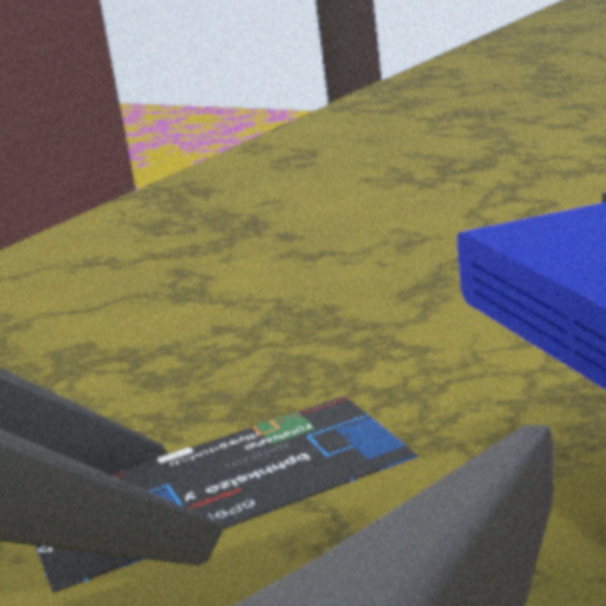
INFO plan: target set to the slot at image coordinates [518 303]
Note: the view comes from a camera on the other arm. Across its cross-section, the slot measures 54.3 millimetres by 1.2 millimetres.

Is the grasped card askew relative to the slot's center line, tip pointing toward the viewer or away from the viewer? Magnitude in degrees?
Toward, 4°

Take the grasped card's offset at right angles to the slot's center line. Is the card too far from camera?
Yes

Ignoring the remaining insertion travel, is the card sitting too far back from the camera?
Yes.

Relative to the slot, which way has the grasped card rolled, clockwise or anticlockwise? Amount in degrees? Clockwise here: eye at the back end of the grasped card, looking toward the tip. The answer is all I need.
Anticlockwise, 5°

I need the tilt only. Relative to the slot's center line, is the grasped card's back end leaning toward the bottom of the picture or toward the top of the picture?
Down

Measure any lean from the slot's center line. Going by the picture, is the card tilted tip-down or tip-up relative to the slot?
tip-up

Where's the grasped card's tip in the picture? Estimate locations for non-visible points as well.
(379, 424)

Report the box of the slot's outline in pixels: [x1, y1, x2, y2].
[474, 276, 566, 334]

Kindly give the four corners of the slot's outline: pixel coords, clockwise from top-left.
(474, 276), (565, 329), (566, 334), (475, 280)

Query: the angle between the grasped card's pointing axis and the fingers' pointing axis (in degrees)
40°

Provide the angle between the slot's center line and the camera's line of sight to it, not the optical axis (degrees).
64°

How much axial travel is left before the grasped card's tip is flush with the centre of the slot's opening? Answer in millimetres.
43.8 mm

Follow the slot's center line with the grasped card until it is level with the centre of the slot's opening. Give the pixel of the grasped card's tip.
(522, 383)

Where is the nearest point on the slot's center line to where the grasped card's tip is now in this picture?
(370, 340)

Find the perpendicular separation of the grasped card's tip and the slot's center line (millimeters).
24.7 mm
